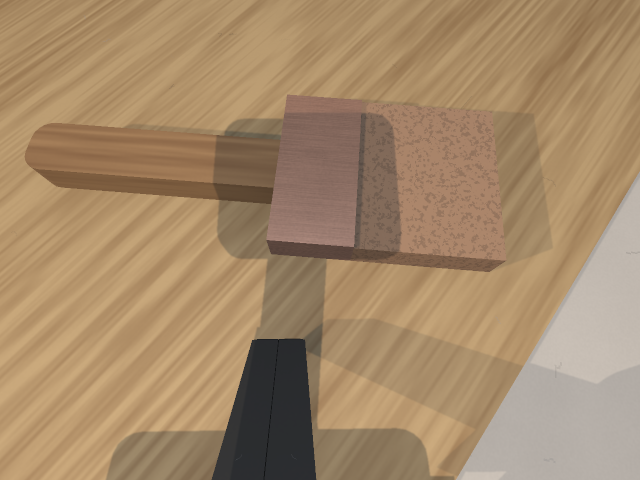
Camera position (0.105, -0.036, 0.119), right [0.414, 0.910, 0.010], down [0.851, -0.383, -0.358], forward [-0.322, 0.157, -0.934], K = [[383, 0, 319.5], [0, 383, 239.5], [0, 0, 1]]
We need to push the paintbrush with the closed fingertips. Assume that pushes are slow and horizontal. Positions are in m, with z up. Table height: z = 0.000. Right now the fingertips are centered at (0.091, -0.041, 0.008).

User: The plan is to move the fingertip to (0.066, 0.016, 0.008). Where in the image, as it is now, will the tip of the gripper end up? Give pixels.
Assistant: (413, 198)

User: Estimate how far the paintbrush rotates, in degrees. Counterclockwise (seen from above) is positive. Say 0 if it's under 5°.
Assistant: 16

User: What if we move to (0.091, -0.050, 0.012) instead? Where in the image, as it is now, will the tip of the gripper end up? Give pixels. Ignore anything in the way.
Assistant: (245, 359)

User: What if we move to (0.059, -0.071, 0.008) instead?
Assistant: (144, 288)
